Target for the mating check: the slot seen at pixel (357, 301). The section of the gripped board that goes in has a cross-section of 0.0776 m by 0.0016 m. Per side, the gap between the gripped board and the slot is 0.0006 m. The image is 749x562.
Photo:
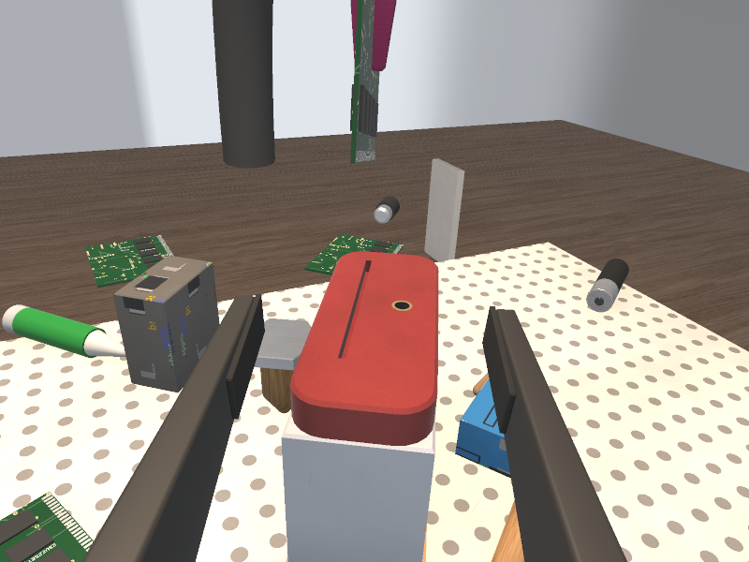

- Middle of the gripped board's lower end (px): (364, 161)
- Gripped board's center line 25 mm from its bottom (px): (368, 93)
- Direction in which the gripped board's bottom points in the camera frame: [-0.06, 0.97, 0.23]
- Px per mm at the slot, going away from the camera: 1.2
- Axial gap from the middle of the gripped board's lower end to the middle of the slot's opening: 52.6 mm
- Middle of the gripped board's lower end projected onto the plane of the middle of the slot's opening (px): (361, 282)

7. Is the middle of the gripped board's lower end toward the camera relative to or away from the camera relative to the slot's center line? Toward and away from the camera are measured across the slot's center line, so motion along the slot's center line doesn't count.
Away

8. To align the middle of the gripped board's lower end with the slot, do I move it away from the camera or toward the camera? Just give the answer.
Toward

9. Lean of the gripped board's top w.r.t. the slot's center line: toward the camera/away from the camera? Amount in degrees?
Away, 14°

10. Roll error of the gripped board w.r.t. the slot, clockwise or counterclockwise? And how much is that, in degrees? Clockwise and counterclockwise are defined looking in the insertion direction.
Counterclockwise, 1°
